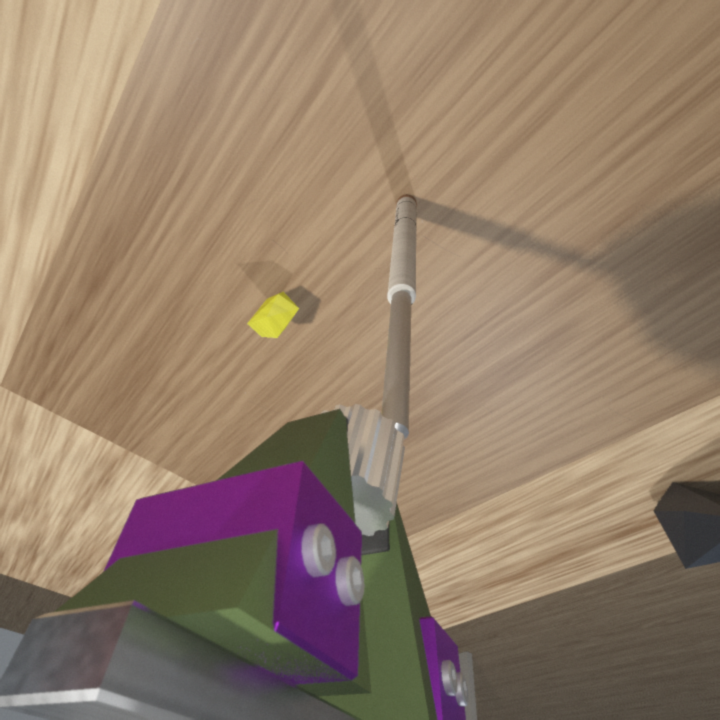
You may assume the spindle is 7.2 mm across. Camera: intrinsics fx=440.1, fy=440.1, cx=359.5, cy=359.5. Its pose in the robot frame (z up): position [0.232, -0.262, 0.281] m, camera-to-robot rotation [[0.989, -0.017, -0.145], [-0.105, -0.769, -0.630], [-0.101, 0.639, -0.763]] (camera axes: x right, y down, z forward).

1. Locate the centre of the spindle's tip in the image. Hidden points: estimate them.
(394, 436)

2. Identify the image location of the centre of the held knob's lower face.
(358, 439)

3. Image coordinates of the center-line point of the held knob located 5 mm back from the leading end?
(353, 456)

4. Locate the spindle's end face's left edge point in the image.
(385, 436)

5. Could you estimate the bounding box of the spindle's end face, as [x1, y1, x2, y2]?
[385, 431, 402, 442]

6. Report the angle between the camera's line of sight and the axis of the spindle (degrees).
50

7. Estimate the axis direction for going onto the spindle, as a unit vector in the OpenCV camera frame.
[0.10, -0.64, 0.76]

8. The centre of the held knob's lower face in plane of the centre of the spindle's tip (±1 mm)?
No

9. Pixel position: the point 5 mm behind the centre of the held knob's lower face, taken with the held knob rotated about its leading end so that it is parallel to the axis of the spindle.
(355, 457)

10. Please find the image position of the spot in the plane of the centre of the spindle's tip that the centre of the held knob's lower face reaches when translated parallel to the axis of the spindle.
(362, 408)

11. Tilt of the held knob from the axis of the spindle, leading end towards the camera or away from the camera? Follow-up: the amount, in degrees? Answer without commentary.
3° away

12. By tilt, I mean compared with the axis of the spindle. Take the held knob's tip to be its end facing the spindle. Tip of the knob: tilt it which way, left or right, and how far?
6° to the left

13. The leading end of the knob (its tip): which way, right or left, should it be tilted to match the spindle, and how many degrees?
Left, 6°

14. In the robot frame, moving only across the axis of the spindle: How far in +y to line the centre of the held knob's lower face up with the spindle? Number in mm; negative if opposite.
-9.9

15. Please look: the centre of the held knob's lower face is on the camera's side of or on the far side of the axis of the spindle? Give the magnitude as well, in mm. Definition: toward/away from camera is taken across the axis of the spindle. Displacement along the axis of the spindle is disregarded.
8.8 mm to the camera's side

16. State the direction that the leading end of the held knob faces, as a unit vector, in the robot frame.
[0.09, -0.06, -0.99]

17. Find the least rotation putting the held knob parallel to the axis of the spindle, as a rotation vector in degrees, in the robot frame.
[3, 5, 0]

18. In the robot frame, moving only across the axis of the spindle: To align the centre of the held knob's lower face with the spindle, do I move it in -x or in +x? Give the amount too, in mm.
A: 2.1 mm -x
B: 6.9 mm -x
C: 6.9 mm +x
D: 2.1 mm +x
C
